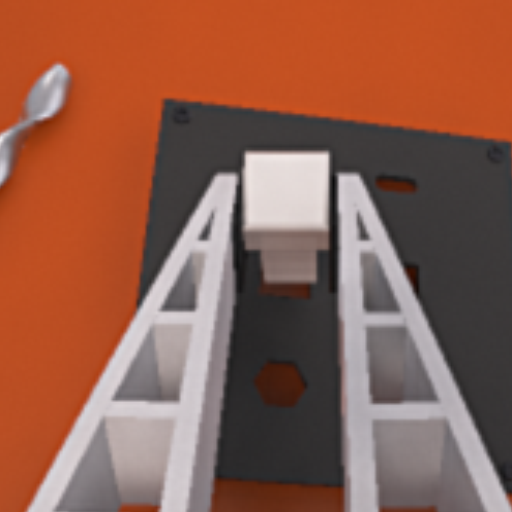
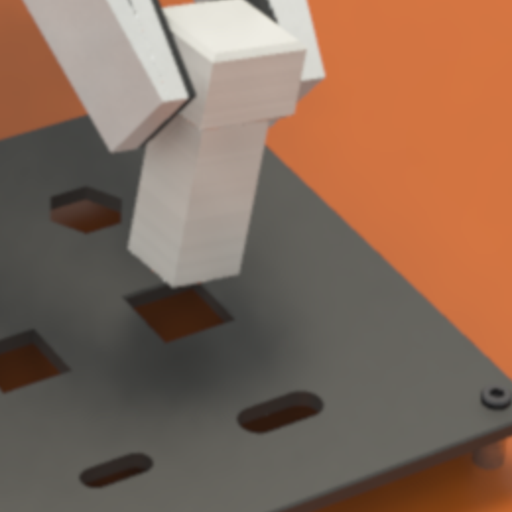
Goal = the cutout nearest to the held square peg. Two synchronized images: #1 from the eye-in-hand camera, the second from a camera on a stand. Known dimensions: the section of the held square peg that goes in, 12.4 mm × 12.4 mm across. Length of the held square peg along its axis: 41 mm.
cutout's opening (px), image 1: (286, 272)
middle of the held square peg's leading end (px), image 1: (291, 259)
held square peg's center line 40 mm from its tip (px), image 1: (286, 190)
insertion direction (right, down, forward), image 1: [-0.17, 0.44, 0.88]
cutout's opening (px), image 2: (180, 307)
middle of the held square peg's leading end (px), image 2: (182, 263)
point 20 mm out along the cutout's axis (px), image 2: (187, 203)
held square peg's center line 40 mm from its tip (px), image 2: (227, 30)
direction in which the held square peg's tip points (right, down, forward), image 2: [-0.20, 0.90, 0.39]
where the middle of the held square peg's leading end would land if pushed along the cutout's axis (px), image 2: (179, 307)
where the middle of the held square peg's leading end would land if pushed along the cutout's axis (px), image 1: (286, 272)
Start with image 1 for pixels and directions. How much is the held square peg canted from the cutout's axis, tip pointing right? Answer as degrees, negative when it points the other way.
+8.3
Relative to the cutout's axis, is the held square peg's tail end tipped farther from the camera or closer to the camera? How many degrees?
closer, 6.4°
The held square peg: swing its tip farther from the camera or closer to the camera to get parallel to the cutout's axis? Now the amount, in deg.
closer, 6.4°
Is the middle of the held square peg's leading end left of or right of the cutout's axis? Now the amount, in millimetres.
0.0 mm
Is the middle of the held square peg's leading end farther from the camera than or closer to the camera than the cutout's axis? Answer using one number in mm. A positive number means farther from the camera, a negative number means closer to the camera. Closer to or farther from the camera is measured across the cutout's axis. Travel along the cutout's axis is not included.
-0.1
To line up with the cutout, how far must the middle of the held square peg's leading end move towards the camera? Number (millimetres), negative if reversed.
-0.1
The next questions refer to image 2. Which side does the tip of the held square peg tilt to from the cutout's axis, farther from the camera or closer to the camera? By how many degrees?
closer, 8.7°
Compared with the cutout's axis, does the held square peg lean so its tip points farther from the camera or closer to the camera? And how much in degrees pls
closer, 8.7°
